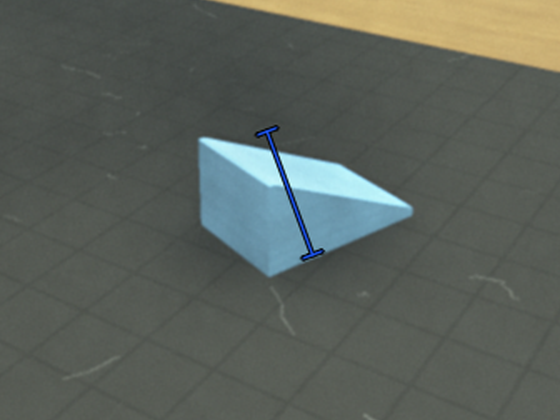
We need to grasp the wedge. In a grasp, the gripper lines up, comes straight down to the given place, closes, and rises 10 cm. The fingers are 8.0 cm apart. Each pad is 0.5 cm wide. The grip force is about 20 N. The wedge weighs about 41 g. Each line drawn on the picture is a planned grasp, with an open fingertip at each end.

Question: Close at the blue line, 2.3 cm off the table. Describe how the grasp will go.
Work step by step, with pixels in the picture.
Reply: Open fingertips: [267, 131] and [312, 254]
Way in: clear.
The fingers overlap it by 0.7 cm from their tips.
They meet a corner or a slope.
That's too steep for friction to hold.
Answer: It slips out of the fingers as they lift.
